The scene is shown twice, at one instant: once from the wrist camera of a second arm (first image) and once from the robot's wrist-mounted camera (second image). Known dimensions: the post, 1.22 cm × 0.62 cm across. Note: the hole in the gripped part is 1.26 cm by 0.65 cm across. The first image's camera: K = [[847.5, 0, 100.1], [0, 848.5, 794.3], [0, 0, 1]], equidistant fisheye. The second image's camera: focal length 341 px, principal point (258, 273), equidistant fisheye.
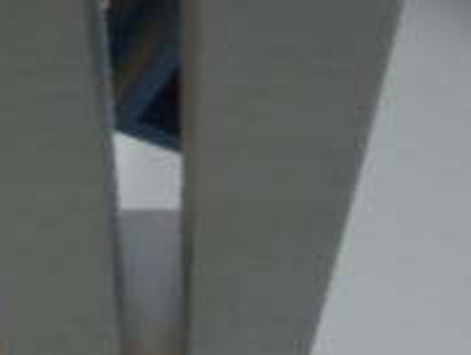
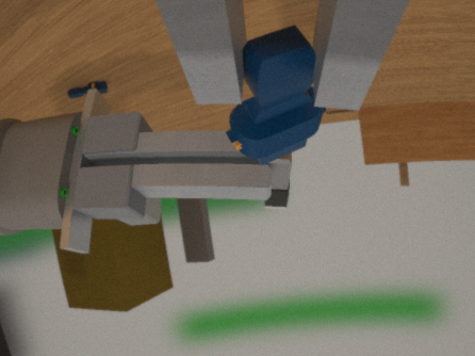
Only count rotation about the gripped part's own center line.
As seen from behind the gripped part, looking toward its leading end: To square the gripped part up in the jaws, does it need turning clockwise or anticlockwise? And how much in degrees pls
28.6° clockwise
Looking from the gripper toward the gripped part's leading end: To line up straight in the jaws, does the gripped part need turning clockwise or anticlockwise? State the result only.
Clockwise
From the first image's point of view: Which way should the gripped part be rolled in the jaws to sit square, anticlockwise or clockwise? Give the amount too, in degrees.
28.6° anticlockwise
